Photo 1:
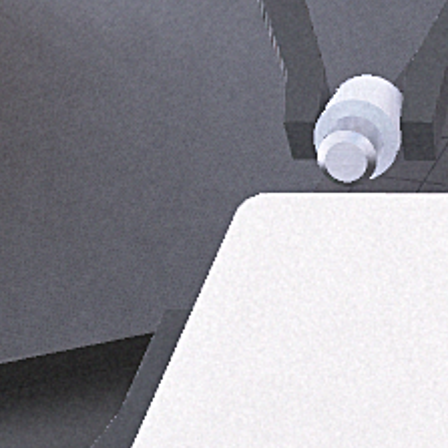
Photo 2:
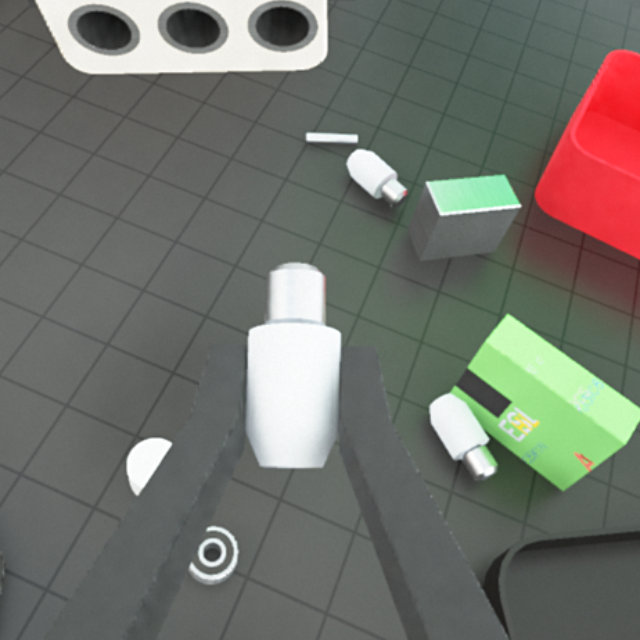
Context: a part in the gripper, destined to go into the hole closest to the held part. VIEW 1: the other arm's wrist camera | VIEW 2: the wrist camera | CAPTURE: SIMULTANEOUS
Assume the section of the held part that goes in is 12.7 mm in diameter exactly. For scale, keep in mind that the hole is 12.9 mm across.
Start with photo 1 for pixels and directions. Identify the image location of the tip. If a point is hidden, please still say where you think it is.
(345, 161)

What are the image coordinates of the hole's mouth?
(312, 308)

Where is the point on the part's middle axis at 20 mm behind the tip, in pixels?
(360, 132)

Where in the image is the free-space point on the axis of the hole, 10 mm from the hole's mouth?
(322, 272)

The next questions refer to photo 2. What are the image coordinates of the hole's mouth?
(282, 27)

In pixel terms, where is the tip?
(296, 269)

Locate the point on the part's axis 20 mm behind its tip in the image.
(293, 362)

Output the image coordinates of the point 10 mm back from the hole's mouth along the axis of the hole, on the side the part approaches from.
(282, 60)

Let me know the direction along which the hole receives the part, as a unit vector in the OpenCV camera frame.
[0.00, -0.92, 0.40]

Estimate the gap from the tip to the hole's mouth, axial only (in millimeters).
61.2

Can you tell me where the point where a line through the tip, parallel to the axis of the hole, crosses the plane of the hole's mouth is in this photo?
(298, 45)

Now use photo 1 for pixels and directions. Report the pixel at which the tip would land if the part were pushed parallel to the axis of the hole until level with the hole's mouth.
(294, 339)

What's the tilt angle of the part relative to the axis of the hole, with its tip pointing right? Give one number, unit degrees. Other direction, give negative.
-4

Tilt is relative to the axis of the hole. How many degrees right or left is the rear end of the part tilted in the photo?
4° right.

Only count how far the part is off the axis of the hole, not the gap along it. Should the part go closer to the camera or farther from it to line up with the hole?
Closer

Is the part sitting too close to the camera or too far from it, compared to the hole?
Too far

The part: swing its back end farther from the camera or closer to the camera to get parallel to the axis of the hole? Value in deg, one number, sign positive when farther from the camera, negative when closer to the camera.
-7

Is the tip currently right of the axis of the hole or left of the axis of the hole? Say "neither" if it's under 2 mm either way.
neither

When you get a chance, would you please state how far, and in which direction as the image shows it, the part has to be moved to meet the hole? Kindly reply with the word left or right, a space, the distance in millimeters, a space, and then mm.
right 1.3 mm
